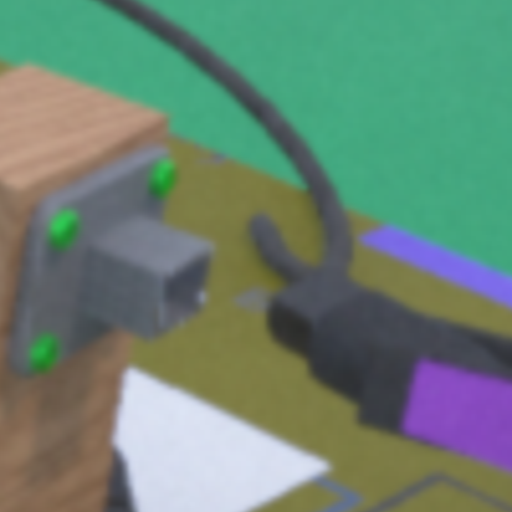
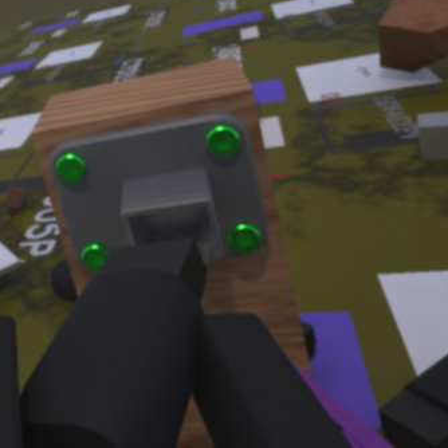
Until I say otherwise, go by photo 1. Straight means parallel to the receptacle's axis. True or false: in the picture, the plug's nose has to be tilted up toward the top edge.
False
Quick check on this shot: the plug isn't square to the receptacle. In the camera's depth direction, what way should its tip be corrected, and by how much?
Toward the camera, 14°
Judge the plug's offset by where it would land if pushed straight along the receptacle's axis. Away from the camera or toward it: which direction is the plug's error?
Toward the camera.
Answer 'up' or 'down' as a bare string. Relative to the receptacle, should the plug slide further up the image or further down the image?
down
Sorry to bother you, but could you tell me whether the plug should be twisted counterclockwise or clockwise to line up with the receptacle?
Clockwise
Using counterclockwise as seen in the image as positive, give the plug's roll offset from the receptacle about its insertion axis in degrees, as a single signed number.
9
